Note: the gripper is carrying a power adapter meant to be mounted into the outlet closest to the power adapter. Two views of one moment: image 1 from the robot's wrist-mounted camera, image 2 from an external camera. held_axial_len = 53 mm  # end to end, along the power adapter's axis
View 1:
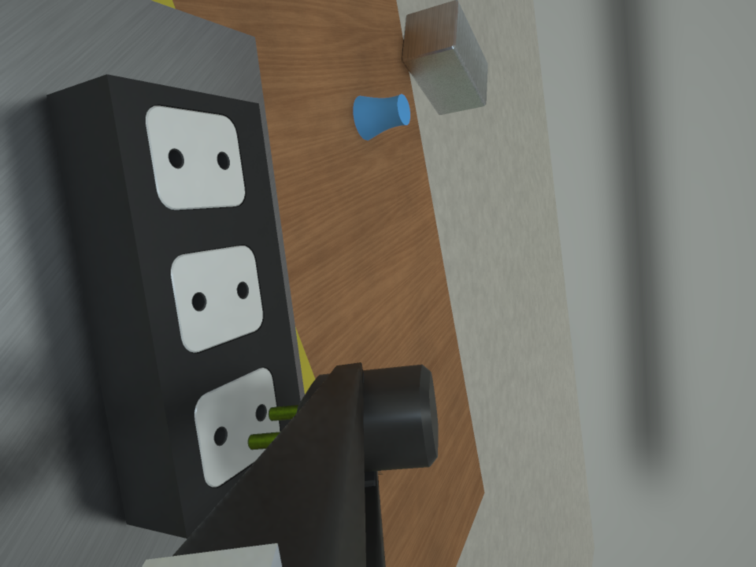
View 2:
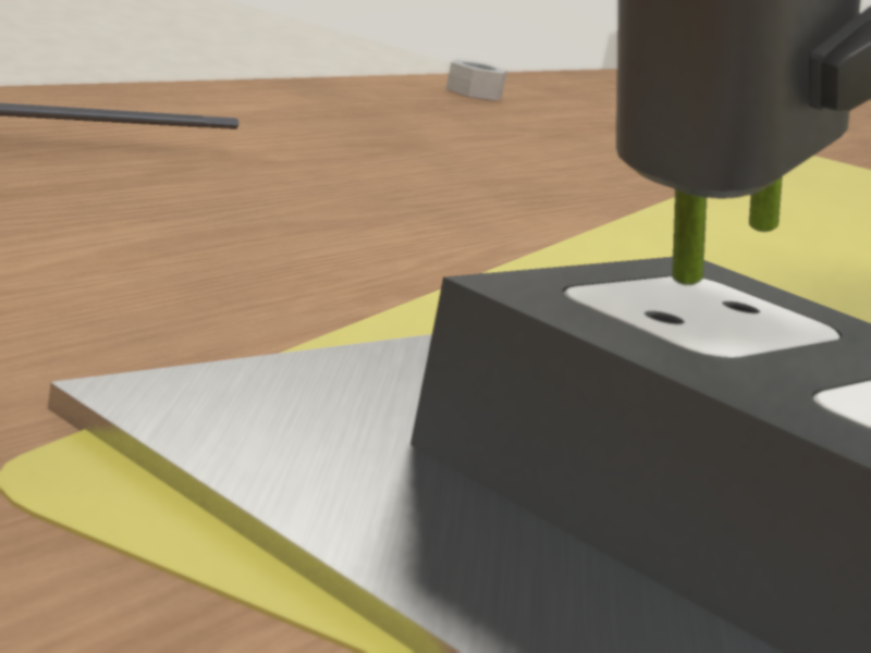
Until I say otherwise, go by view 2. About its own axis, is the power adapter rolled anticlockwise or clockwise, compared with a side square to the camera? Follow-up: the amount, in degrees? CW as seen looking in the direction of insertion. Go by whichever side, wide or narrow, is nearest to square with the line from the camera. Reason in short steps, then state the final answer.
Across its tip, its midline runs from [713, 248] to [739, 256]
Square to the camera, that would run from [711, 251] to [741, 253]
So it's rolled about 32° clockwise
So: clockwise, 32 degrees
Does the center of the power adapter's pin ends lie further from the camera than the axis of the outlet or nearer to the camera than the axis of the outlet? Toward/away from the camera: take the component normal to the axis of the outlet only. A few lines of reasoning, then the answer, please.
View 2: tip at [726, 252], outlet at [703, 312]
View 1: tip at [260, 427], outlet at [242, 423]
Let g be the gap along the axis, d the offset away from view 2's camera, and s the offset to the right in view 2
s ≈ 1.0 mm
In view 2 it looks 8.9 mm out along the axis: 0.97 g + 0.25 d = 8.9
In view 1 it looks 0.5 mm across the axis (down is positive): 0.84 d - 0.54 s = 0.5
Solving: g = 8.9 mm, d = 1.2 mm
So: further
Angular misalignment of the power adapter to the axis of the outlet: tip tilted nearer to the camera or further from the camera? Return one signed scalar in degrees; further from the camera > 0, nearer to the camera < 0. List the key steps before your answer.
If it were straight, the power adapter would be seen about 78° from end-on
It's seen about 61° from end-on
Its rear end leans 78 - 61 = 17° nearer to the camera, so its tip points further from the camera
So: 17
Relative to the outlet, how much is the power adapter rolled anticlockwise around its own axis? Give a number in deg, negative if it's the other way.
3
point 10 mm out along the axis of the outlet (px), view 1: [266, 426]
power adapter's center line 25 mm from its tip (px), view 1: [340, 420]
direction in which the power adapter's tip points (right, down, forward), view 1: [-0.98, 0.12, 0.14]
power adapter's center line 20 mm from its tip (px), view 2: [733, 122]
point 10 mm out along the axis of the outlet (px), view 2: [720, 245]
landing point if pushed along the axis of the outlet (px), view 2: [711, 311]
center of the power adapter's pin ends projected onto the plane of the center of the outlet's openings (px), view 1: [238, 425]
